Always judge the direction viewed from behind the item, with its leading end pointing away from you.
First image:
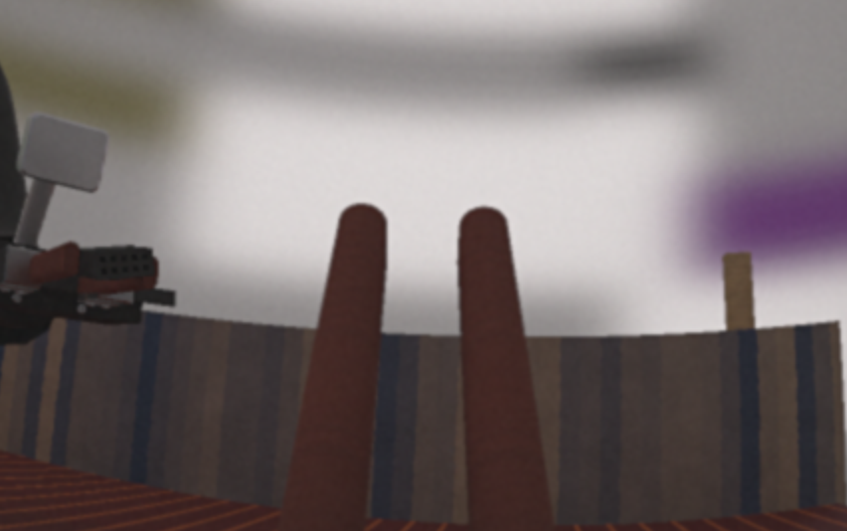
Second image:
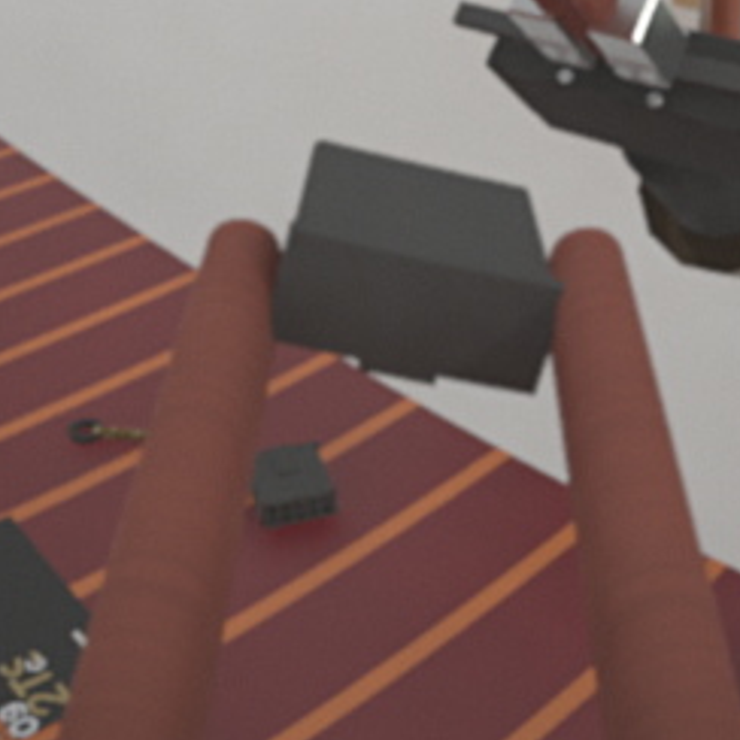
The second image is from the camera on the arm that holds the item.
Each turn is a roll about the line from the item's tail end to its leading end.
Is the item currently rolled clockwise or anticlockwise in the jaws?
clockwise
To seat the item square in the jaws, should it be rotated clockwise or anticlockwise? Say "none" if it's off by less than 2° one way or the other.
anticlockwise
